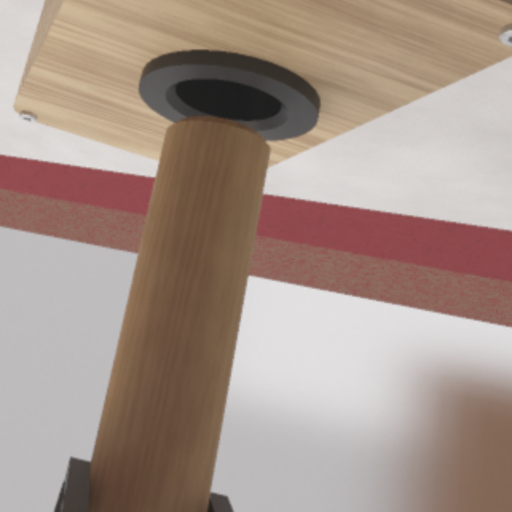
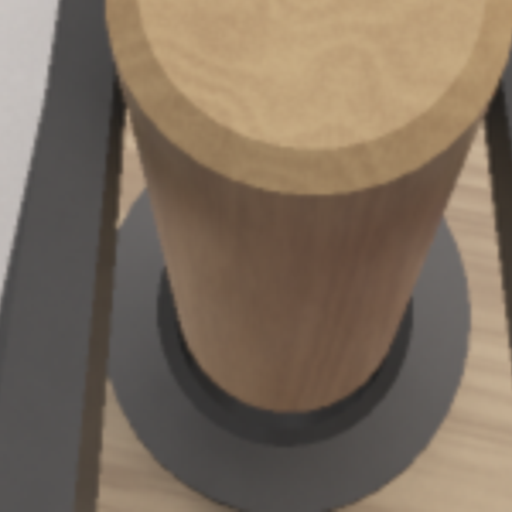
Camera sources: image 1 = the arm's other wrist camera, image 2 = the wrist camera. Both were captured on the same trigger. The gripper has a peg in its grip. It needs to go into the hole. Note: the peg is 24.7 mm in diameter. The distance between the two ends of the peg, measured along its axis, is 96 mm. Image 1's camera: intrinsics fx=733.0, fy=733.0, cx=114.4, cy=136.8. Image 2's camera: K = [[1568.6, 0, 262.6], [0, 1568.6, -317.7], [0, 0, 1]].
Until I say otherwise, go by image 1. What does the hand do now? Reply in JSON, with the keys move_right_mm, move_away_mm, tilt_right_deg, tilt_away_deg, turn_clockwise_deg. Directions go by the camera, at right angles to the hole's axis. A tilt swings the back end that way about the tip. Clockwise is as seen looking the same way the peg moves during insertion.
{"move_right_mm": 0.3, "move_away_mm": 0.0, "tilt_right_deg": 0, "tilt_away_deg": 0, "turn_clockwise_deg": 0}

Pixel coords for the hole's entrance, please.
(226, 106)

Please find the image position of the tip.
(219, 134)

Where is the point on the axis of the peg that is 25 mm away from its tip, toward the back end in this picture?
(198, 237)

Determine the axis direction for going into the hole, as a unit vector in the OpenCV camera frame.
[0.23, -0.92, 0.32]

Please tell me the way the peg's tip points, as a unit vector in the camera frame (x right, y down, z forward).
[0.23, -0.92, 0.32]

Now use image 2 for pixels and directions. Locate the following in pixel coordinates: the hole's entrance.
(285, 305)

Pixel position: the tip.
(288, 293)

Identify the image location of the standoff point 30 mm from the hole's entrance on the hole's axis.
(288, 247)

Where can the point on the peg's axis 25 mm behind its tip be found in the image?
(292, 242)

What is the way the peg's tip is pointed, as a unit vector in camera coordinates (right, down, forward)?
[0.00, 0.53, 0.85]

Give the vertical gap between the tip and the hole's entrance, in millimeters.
7.2

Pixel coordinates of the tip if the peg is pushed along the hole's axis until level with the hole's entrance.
(287, 305)

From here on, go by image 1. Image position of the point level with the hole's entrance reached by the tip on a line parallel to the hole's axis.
(224, 106)
